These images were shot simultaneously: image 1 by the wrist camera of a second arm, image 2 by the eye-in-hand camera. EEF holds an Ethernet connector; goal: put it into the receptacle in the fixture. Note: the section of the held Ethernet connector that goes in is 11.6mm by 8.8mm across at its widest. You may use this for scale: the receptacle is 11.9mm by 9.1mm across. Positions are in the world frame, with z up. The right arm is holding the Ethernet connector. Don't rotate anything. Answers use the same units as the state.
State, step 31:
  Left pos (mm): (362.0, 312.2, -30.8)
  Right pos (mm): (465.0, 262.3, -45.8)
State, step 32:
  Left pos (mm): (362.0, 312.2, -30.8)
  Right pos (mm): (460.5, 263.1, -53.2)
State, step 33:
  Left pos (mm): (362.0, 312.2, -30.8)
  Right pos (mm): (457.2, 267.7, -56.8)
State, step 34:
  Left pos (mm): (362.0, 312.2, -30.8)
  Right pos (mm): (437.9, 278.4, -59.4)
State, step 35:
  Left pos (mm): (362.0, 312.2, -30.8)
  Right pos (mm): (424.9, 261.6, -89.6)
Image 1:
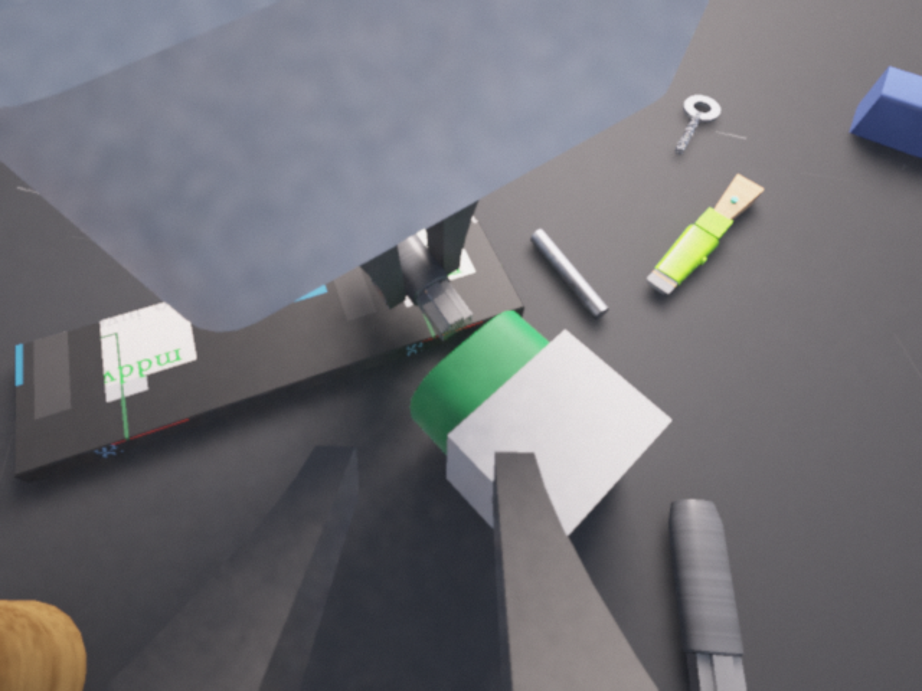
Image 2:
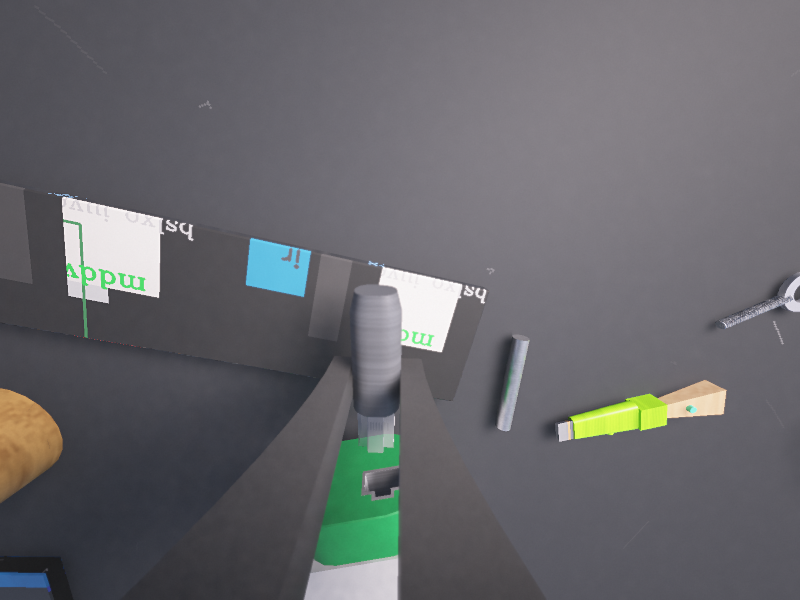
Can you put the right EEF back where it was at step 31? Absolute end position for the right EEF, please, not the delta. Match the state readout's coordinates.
(465.0, 262.3, -45.8)
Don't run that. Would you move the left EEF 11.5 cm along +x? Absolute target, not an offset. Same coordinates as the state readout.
(477.0, 312.2, -30.8)
